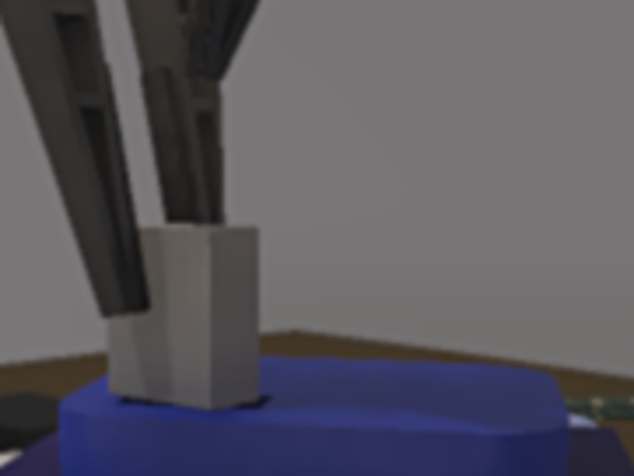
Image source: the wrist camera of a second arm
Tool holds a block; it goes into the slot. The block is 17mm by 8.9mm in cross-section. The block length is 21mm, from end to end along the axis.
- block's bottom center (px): (182, 397)
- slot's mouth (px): (195, 399)
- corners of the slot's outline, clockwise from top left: (114, 403), (136, 390), (273, 395), (260, 409)
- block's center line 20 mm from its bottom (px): (180, 234)
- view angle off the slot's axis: 80°
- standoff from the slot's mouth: 0.2 mm
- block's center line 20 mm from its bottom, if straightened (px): (180, 234)
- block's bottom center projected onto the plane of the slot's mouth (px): (182, 399)

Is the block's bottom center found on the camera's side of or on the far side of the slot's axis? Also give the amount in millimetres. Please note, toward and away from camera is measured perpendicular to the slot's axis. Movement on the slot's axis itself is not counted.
Hard to tell from this view: probably between 6.0 mm to the camera's side and 4.0 mm to the far side. A closer look or another angle would help.

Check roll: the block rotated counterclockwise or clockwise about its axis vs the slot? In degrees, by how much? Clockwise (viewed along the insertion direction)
clockwise, 29°

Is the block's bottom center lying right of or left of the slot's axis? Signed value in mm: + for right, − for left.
-1.6

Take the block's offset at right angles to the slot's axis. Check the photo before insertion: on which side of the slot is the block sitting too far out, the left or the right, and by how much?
The left, 1.6 mm
